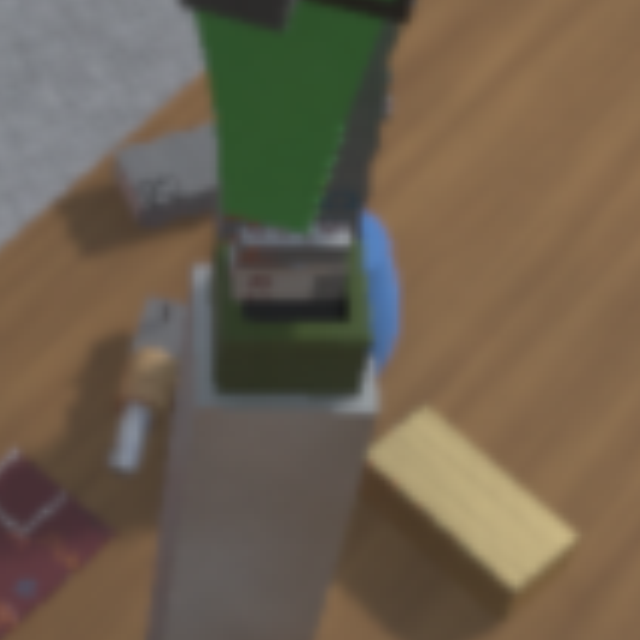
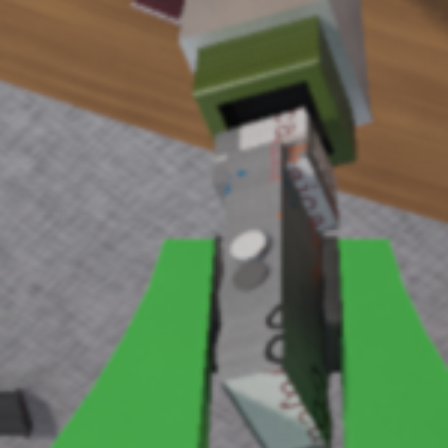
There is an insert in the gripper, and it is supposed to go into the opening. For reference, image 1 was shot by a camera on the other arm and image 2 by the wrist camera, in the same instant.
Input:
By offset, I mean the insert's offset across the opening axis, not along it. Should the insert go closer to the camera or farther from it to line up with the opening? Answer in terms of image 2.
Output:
Closer
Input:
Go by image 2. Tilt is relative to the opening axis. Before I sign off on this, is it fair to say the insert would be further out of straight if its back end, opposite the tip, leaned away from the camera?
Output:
Yes
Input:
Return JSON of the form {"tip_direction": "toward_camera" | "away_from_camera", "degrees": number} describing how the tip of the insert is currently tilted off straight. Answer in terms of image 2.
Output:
{"tip_direction": "toward_camera", "degrees": 1.9}
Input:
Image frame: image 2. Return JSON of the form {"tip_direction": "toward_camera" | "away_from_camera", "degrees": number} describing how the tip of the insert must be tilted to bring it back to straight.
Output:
{"tip_direction": "away_from_camera", "degrees": 1.9}
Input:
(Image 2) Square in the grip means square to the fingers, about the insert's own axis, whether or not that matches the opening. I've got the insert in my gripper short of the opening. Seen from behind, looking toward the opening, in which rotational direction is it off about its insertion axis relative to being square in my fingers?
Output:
Counter-clockwise
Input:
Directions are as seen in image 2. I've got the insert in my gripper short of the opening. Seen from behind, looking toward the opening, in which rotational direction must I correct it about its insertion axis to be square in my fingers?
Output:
Clockwise
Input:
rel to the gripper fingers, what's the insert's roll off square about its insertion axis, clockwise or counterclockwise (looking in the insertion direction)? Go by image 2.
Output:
counterclockwise
